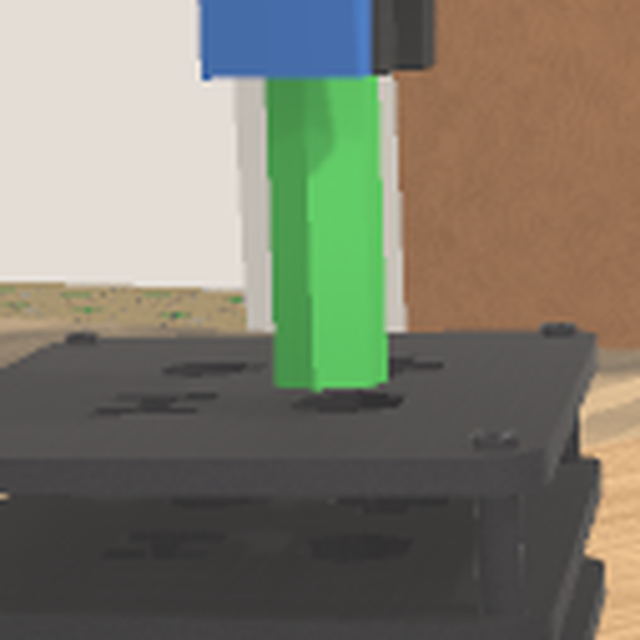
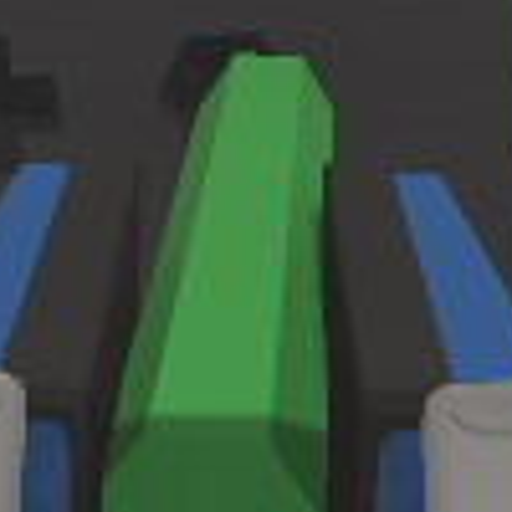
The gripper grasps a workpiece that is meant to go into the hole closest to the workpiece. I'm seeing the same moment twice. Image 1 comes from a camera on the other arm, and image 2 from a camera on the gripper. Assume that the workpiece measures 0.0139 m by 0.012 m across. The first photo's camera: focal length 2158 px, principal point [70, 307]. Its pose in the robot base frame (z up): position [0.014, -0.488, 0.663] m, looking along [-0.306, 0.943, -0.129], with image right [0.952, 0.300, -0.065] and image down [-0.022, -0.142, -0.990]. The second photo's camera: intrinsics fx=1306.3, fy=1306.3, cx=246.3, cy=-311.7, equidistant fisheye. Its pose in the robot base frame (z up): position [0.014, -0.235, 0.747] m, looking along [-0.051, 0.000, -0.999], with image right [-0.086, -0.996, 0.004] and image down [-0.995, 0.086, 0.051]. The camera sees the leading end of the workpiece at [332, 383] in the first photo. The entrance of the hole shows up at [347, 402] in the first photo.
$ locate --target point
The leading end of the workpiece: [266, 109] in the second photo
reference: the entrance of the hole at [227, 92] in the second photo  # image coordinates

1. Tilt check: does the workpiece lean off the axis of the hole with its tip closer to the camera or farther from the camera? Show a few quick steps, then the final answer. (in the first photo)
If it were straight, the workpiece would be seen about 80° from end-on
It's seen about 84° from end-on
Its tail end leans 84 - 80 = 4° farther from the camera, so its tip points closer to the camera
Final answer: Closer

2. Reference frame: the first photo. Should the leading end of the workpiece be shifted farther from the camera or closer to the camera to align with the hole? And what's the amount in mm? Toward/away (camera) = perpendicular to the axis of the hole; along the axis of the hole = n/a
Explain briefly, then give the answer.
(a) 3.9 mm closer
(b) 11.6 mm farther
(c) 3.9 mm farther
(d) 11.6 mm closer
The first photo: tip at [332, 383], hole at [347, 402]
The second photo: tip at [266, 109], hole at [227, 92]
Let g be the gap along the axis, d the offset away from the first photo's camera, and s the offset to the right in the first photo
s ≈ -1.8 mm
In the first photo it looks 2.4 mm out along the axis: 0.98 g + 0.18 d = 2.4
In the second photo it looks 4.2 mm across the axis (right is positive): -0.95 d - 0.3 s = 4.2
Solving: g = 3.2 mm, d = -3.9 mm
Final answer: c

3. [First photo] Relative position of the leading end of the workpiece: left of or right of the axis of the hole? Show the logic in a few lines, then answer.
Tip at [332, 383], hole at [347, 402]
Gap along the axis ≈ 3.1 mm
Pushed straight in, it lands at [333, 408]
Its miss has a component of 14.9 px left
Scale that way ≈ 8.24 px/mm
Offset = 14.9 / 8.24 = 1.8 mm
Final answer: Left

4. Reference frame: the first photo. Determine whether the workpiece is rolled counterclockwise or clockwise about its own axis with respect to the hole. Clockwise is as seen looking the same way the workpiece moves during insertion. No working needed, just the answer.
Clockwise

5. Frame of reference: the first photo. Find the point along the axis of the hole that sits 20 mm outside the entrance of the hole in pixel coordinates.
[340, 241]

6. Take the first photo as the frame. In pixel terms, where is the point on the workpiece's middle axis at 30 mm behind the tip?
[323, 135]

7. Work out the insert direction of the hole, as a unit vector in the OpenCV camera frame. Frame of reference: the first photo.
[0.06, 0.99, 0.13]

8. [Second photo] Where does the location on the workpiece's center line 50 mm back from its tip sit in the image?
[228, 365]

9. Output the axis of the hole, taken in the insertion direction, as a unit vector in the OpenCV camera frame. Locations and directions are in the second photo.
[0.00, -0.05, 1.00]

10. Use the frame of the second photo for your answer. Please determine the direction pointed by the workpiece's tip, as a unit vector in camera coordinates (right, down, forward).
[0.07, -0.06, 1.00]

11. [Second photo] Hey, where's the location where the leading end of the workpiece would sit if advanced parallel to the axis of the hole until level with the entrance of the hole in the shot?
[266, 98]
